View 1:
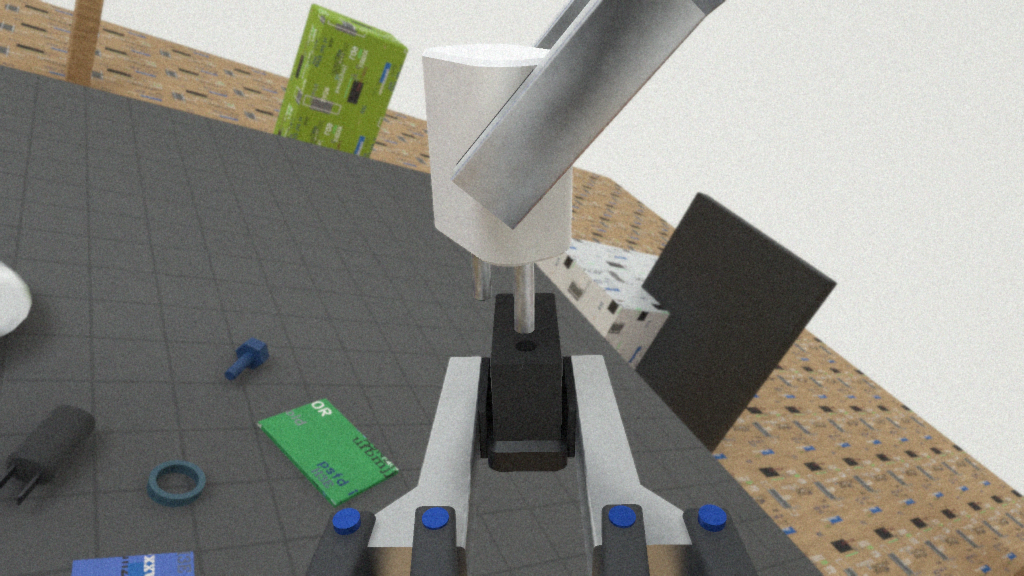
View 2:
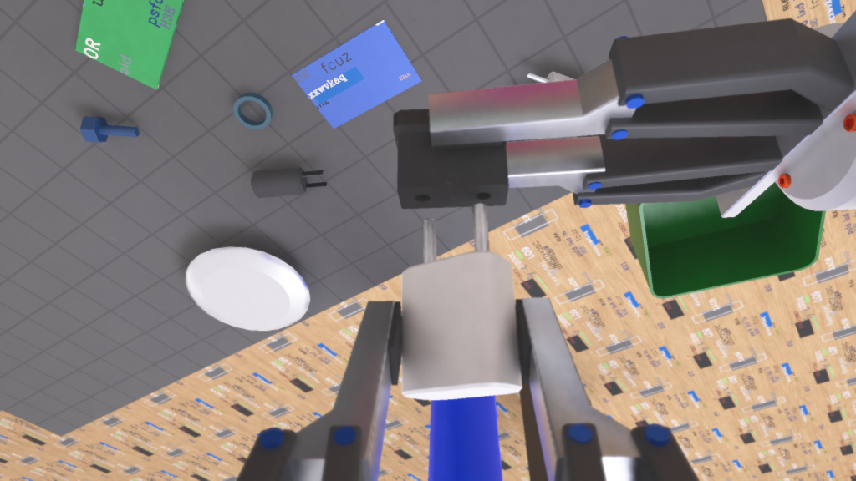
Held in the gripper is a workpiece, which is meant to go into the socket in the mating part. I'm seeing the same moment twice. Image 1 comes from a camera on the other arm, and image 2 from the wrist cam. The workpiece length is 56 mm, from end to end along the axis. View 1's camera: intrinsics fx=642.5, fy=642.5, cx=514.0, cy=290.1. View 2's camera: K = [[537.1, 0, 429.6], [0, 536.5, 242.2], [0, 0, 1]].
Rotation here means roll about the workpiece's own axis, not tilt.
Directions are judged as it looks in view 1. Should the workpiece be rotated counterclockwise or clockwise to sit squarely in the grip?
clockwise
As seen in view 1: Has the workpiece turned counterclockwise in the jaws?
yes
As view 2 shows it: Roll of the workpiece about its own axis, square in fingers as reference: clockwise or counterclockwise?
counterclockwise
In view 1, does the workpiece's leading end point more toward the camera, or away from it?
away
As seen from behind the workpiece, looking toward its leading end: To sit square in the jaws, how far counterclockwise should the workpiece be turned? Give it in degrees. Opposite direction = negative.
-32
